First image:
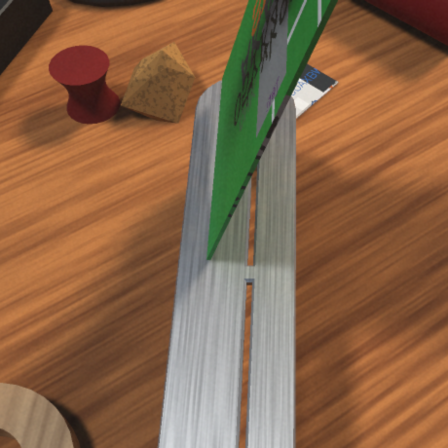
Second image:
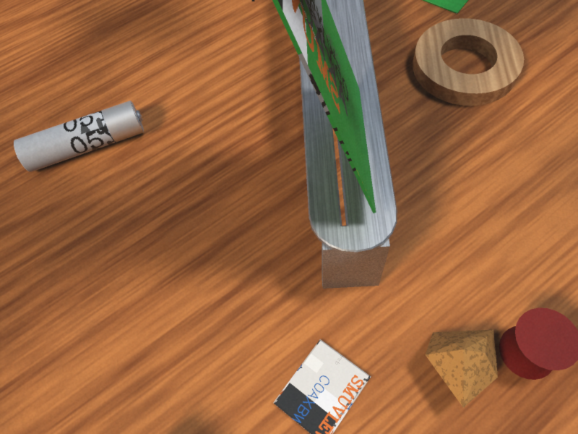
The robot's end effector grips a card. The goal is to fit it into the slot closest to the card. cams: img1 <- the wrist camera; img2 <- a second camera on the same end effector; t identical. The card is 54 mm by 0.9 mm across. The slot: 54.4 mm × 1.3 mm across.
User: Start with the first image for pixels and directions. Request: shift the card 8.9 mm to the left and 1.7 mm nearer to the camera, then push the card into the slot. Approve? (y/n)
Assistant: No. That move goes the wrong way. Swing the card's top 17.9 degrees to the left and 9.2 degrees further from the camera, pivoting on its bottom. Shift the card 8.9 mm to the right and 1.7 mm nearer to the camera. Then slide it straight in.

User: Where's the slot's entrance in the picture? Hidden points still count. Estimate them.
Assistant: (254, 173)

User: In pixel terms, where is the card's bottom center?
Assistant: (216, 163)

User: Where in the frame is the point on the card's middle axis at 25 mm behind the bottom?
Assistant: (242, 98)

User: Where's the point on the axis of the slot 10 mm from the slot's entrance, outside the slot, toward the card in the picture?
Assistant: (251, 145)

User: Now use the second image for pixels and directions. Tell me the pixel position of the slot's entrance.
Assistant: (337, 151)

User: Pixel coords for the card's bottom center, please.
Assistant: (365, 145)

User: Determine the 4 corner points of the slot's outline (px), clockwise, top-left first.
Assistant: (329, 91), (333, 91), (346, 221), (341, 221)

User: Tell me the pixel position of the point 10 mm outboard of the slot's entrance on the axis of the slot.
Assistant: (337, 132)

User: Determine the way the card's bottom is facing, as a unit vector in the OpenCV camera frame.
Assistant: [0.39, 0.53, 0.76]

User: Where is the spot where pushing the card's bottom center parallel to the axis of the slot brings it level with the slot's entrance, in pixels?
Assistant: (364, 151)

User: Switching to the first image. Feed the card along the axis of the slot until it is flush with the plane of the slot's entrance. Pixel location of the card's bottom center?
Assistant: (217, 172)
